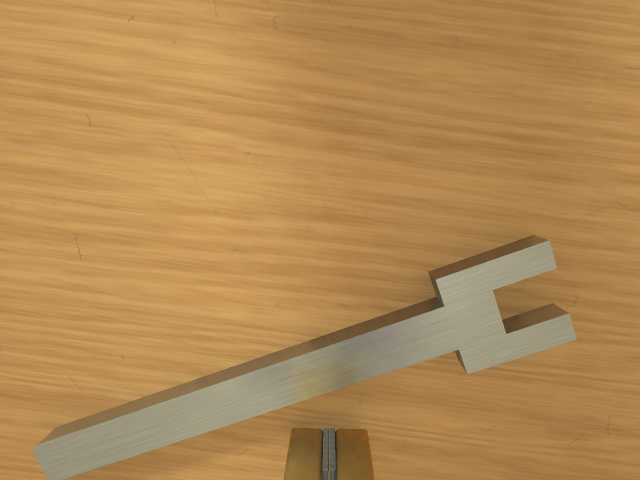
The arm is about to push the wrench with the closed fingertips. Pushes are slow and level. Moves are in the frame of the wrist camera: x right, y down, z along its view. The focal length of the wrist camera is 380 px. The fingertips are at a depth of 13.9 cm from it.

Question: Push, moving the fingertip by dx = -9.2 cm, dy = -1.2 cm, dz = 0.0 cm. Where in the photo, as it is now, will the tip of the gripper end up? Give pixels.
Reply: (76, 412)

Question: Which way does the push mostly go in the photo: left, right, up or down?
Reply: left

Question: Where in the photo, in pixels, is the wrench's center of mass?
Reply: (309, 368)

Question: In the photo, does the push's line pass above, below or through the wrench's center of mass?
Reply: Below it

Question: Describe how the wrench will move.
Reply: It slides, and turns clockwise by about 10° (seen from above).

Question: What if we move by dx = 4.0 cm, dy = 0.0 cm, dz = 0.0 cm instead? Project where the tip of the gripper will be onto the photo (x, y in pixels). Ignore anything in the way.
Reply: (438, 444)
